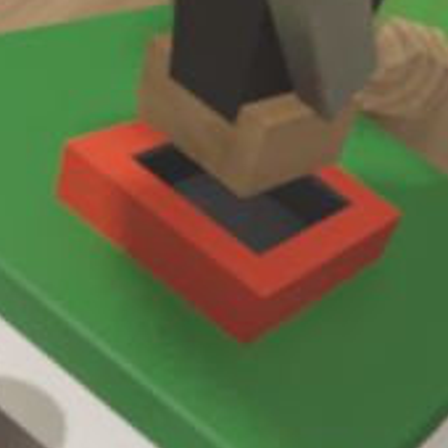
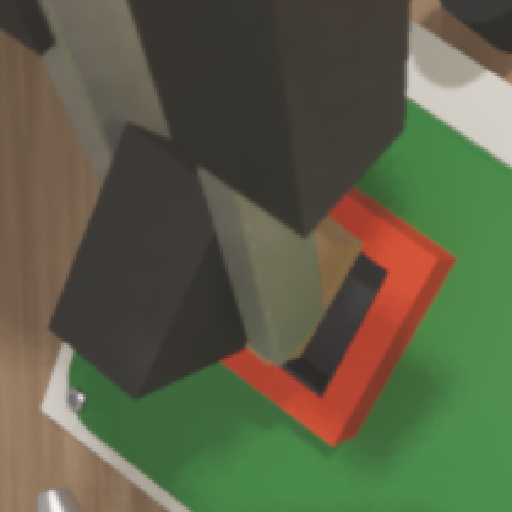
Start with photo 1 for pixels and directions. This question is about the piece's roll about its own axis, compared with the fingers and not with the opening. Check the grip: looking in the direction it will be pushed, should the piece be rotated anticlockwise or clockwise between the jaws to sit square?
It should be rotated anticlockwise between the jaws.
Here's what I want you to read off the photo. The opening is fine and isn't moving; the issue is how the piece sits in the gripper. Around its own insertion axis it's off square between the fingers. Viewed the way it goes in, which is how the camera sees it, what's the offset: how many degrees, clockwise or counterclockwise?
4 degrees clockwise
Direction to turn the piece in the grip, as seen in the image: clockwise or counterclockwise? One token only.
counterclockwise
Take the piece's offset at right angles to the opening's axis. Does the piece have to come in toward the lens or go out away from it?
out
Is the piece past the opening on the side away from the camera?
No
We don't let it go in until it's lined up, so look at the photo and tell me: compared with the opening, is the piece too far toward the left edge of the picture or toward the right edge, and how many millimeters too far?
Toward the left edge, 3 mm
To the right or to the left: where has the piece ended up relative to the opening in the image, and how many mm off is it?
To the left, 3 mm
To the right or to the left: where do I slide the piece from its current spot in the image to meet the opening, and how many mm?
To the right, 3 mm
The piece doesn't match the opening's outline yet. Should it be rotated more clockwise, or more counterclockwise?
It should be rotated more counterclockwise.
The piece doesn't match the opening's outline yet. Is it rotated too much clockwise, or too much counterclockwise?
It's rotated too much clockwise.
